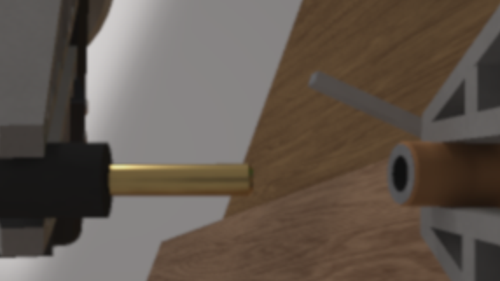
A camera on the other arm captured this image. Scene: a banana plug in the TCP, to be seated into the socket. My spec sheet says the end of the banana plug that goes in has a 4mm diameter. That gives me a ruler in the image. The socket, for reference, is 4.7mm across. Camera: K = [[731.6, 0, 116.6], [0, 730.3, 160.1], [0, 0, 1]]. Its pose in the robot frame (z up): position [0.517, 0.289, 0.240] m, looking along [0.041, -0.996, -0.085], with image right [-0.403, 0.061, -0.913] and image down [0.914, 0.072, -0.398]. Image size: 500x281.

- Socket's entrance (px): (400, 173)
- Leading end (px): (253, 179)
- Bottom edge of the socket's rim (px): (400, 192)
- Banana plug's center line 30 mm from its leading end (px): (14, 180)
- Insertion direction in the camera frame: [1.00, 0.02, 0.06]
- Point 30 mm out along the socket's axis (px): (165, 168)
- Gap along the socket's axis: 19.7 mm
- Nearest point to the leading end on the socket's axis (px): (247, 170)

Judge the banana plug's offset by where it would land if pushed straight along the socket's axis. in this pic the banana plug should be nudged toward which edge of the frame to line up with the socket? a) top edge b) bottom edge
a

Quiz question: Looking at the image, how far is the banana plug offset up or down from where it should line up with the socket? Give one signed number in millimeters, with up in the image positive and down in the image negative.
-1.1 mm

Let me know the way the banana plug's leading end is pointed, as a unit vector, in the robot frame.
[-0.41, 0.21, -0.89]

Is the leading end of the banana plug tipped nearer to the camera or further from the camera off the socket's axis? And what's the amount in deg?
Nearer, 13 deg

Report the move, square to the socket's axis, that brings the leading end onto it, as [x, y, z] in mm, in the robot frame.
[-0.8, -2.9, 0.3]

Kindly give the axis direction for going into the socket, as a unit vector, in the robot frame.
[-0.38, 0.00, -0.93]

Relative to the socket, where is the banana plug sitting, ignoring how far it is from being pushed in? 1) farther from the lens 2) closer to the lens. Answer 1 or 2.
2

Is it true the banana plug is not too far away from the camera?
Yes
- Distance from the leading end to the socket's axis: 3.1 mm
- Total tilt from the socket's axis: 13 deg
